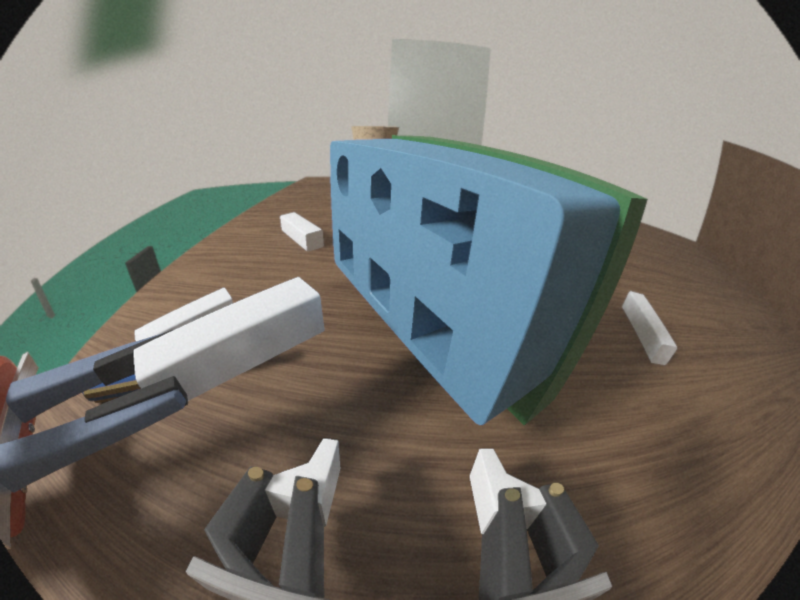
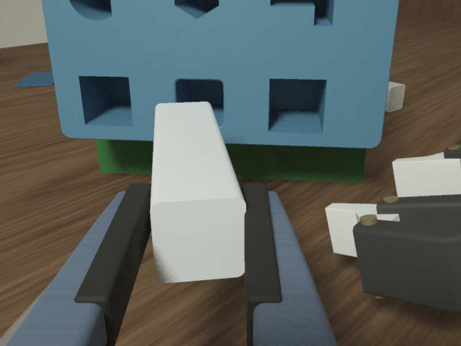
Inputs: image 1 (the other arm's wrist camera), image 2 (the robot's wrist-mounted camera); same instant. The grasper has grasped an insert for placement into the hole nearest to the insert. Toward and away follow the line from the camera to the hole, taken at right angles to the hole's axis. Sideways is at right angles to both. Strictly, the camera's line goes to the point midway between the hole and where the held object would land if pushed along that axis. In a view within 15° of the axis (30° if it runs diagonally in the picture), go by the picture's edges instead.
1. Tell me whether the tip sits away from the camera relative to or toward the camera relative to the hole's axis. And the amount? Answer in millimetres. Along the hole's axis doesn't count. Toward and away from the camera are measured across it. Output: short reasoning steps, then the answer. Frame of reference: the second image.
The second image: tip at (184, 129), hole at (199, 104)
The first image: tip at (310, 304), hole at (378, 284)
Let g be the gap along the axis, d the offset away from the second image's camera, and s the offset to the right in the second image
s ≈ 0.1 mm
In the second image it looks 10.1 mm out along the axis: 0.32 g + 0.95 d = 10.1
In the first image it looks 29.3 mm out along the axis: 0.92 g + 0.37 d - 0.15 s = 29.3
Solving: g = 31.9 mm, d = -0.1 mm
So: Toward, 0.1 mm
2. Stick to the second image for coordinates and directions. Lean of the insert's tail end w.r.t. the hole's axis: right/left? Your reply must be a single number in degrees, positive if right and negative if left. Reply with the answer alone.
+11
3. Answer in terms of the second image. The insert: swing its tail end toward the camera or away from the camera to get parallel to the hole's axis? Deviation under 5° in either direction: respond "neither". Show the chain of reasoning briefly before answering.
Tip at (184, 129)
50 mm back along its center line: (193, 192)
If it were straight, that would be at (144, 194)
The difference has a component of 23.3 px toward the camera
At about 3.55 px/mm, that's 23.3 / 3.55 = 6.6 mm
Its tail end leans asin(6.6 / 50) = 8° that way, so its tip points away from the camera
So: Away
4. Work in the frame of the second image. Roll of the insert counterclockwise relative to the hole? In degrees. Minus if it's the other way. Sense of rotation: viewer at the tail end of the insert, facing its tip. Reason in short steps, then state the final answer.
Across its tip, its midline runs from (156, 130) to (211, 128)
Matched to the hole, that would run from (156, 130) to (211, 128)
So it's rolled about 0°
So: 0
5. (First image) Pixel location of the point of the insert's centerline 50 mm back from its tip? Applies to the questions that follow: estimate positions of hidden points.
(198, 356)
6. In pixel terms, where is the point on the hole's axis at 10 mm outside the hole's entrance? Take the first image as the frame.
(358, 290)
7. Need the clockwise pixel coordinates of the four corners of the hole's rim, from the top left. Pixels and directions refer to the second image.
(175, 79), (223, 80), (223, 127), (177, 126)
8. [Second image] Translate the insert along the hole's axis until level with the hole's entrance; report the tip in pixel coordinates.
(200, 104)
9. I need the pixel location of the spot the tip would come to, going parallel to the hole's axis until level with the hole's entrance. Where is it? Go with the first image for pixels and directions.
(378, 285)
